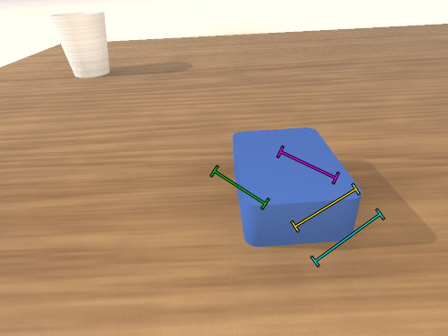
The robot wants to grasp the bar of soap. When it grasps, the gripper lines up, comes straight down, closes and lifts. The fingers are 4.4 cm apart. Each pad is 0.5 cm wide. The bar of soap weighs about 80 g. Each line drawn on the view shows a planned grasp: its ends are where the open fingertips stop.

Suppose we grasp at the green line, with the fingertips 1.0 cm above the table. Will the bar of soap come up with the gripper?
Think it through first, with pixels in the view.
Open fingertips: [214, 171] and [265, 203]
Way in: a finger hits the bar of soap at [264, 184].
Answer: No
